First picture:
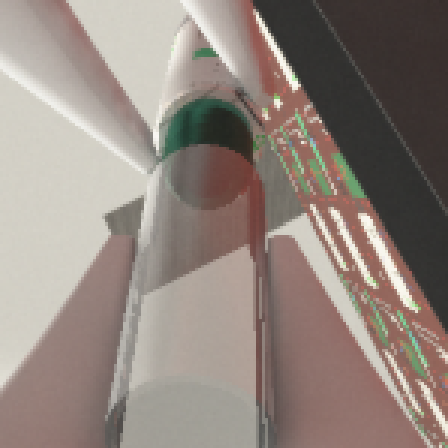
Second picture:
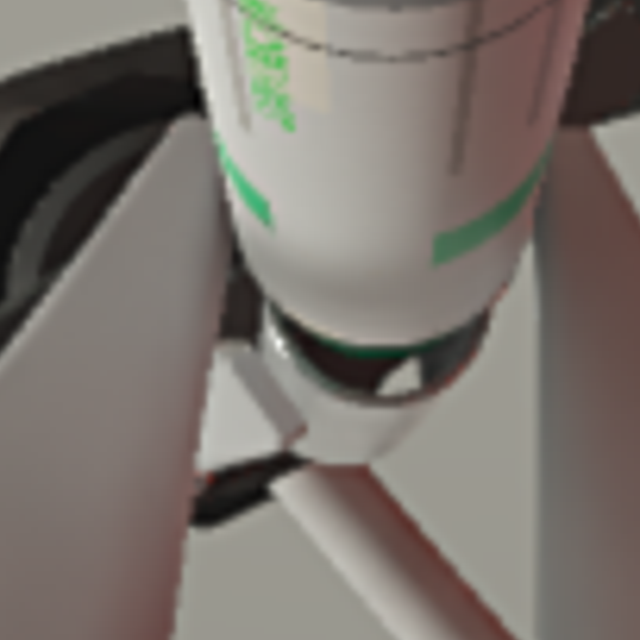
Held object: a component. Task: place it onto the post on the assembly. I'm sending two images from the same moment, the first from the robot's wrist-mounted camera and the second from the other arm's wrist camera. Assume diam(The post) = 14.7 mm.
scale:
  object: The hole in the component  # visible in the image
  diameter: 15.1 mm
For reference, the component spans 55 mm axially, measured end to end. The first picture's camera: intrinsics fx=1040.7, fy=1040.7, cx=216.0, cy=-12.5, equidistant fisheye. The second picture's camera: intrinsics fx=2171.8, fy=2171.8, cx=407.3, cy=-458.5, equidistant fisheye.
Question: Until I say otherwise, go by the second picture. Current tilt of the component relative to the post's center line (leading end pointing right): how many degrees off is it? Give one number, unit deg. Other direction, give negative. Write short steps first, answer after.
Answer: Leading end at [380, 297]
50 mm back along its center line: [345, 375]
If it were straight, that would be at [378, 412]
The difference has a component of 32.3 px left
At about 10.26 px/mm, that's 32.3 / 10.26 = 3.1 mm
Its back end leans asin(3.1 / 50) = 4° that way, so its leading end points right
Final answer: +4
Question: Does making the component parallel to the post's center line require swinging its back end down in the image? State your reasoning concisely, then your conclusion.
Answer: Leading end at [380, 297]
50 mm back along its center line: [345, 375]
If it were straight, that would be at [378, 412]
The difference has a component of 35.5 px up in the image
At about 9.83 px/mm, that's 35.5 / 9.83 = 3.6 mm
Its back end leans asin(3.6 / 50) = 4° that way, so its leading end points down in the image
Final answer: yes
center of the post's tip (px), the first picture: [207, 176]
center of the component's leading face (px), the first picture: [205, 196]
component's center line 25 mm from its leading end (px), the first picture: [199, 287]
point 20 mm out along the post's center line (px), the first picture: [203, 228]
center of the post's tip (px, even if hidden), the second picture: [381, 273]
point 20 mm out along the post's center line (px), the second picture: [380, 331]
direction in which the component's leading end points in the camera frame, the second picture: [0.08, -0.48, -0.87]
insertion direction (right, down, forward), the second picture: [0.02, -0.55, -0.84]
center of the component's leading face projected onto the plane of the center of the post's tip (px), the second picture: [380, 272]
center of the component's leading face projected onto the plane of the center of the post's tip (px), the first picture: [206, 177]
